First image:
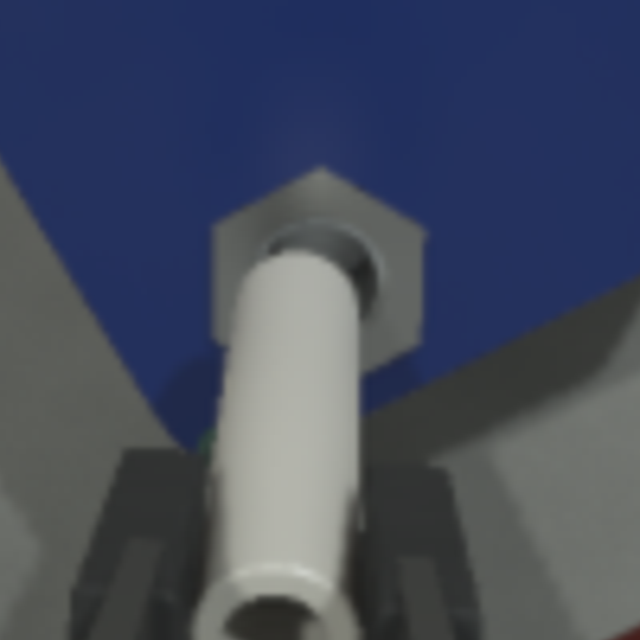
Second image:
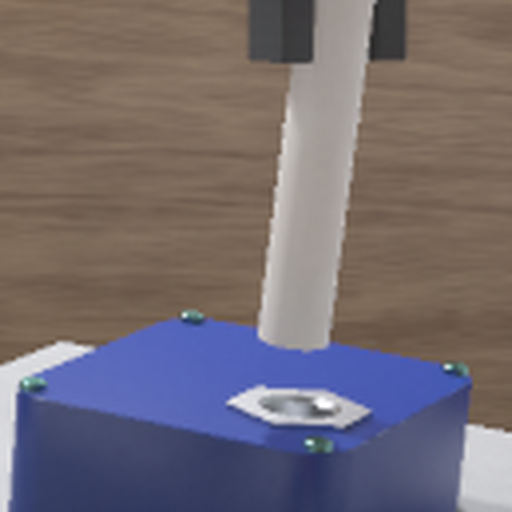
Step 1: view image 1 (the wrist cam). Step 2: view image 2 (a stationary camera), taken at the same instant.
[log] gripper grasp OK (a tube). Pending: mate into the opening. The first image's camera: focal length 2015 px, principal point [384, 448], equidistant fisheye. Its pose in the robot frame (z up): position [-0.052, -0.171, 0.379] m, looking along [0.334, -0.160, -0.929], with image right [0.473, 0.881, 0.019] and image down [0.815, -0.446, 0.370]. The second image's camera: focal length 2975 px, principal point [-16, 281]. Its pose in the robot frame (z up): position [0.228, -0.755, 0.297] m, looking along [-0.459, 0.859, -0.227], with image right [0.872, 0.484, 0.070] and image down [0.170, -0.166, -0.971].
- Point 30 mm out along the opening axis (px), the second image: [313, 262]
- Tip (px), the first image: [296, 309]
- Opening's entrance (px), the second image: [299, 406]
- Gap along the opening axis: 13.9 mm
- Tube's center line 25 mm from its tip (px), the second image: [308, 220]
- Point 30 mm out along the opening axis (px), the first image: [315, 364]
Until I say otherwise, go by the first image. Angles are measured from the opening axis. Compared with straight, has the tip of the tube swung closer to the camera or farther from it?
closer
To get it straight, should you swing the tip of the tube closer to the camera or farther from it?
farther
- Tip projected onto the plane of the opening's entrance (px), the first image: [299, 275]
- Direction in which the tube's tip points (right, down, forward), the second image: [-0.10, 0.96, 0.27]
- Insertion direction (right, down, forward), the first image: [-0.02, -0.37, 0.93]
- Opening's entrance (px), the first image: [318, 284]
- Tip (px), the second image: [293, 339]
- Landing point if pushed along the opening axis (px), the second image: [286, 405]
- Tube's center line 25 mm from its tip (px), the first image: [290, 393]
